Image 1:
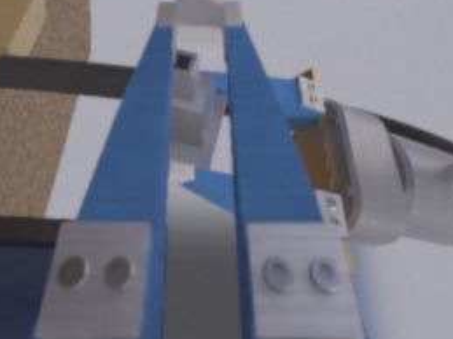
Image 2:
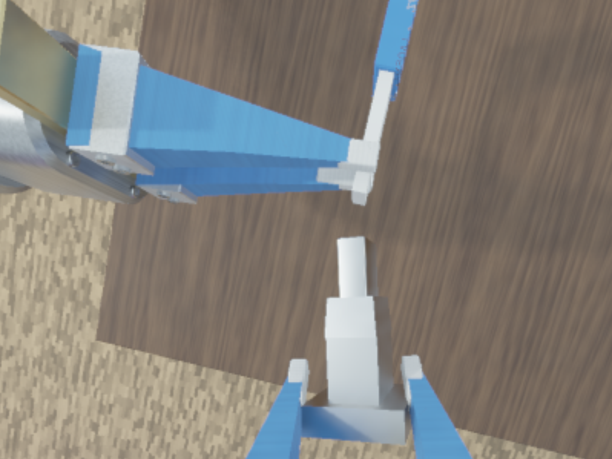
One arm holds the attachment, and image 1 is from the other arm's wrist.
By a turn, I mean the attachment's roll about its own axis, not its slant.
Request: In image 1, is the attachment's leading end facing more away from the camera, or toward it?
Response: toward
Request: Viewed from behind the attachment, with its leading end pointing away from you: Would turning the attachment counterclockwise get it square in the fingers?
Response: no
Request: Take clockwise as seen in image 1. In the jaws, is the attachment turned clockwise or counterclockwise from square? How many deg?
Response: clockwise, 15°
